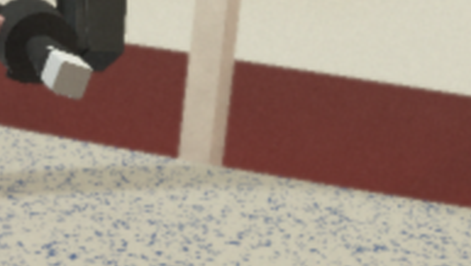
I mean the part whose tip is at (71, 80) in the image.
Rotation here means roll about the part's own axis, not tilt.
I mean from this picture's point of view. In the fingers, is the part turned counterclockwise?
no
